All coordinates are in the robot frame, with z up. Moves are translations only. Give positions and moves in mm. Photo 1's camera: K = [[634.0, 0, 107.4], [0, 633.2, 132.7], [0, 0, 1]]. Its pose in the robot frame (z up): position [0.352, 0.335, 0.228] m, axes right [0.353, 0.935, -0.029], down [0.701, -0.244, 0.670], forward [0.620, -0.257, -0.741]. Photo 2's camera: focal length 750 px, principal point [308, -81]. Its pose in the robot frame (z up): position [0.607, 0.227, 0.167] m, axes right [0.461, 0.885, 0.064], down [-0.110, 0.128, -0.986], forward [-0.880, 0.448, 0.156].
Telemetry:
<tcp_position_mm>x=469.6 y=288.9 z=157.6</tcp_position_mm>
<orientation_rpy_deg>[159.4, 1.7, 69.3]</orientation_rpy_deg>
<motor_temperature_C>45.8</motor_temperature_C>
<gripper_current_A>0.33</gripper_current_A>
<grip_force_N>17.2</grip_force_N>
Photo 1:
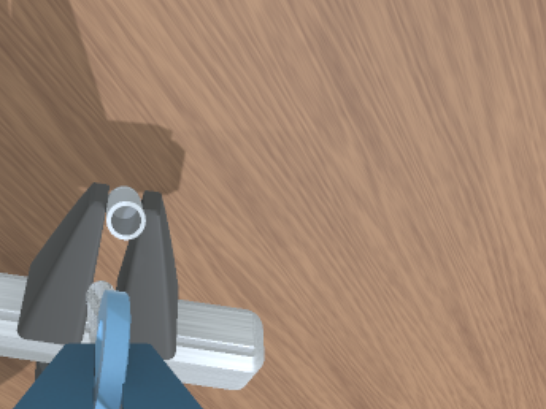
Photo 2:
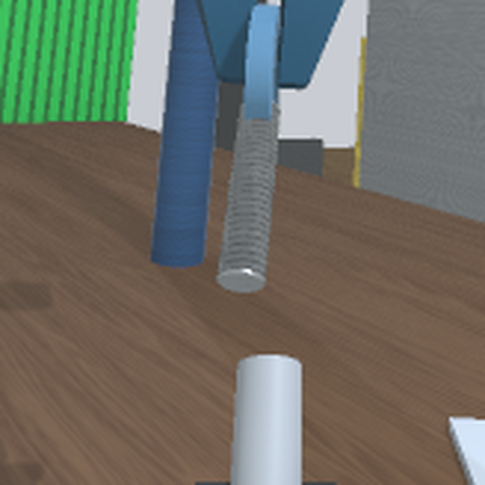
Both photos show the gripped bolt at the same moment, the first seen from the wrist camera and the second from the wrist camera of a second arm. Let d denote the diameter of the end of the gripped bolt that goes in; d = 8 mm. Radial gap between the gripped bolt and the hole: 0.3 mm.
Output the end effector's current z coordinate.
157.6
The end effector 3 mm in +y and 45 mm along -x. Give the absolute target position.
x=424.6 y=291.9 z=157.6
